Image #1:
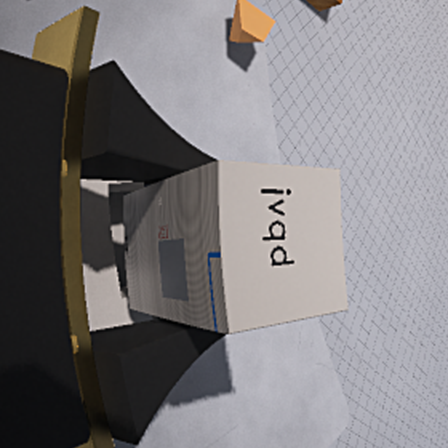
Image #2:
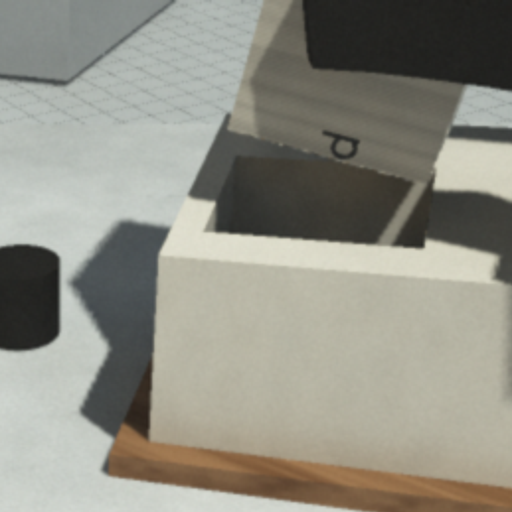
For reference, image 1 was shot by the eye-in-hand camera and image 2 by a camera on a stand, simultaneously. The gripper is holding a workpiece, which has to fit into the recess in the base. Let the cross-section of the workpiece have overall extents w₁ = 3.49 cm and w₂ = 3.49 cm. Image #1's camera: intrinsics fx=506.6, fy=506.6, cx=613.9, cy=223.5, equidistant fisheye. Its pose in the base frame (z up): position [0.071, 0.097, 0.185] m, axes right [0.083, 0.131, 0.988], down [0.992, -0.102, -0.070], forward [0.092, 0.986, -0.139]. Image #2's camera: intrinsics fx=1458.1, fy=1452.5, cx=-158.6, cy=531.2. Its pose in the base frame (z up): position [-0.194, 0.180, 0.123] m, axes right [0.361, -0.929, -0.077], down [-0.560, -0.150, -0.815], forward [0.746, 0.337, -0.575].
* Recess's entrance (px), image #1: [155, 234]
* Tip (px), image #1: [169, 249]
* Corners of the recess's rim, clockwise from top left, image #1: [107, 183], [188, 178], [200, 278], [121, 298]
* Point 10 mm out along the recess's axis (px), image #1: [168, 233]
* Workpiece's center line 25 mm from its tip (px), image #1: [196, 248]
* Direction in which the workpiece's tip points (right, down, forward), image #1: [-0.94, 0.05, 0.32]
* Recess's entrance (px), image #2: [323, 199]
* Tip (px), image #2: [344, 124]
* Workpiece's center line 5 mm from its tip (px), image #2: [353, 98]
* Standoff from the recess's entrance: 12 mm
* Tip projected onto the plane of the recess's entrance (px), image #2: [336, 188]
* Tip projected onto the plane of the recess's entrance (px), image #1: [153, 251]

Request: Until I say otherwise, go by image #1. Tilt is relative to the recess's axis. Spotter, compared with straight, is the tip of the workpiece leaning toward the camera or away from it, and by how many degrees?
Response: Away from the camera, 11°

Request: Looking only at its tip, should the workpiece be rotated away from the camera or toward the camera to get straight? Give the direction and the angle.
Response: Toward the camera, 11°

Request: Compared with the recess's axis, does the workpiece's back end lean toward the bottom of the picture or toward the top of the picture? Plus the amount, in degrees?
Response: 0 degrees

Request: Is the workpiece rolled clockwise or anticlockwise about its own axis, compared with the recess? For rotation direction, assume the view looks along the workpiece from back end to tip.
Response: Clockwise

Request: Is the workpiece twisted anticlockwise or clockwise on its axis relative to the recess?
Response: Clockwise

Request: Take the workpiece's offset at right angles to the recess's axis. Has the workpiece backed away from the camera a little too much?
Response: No
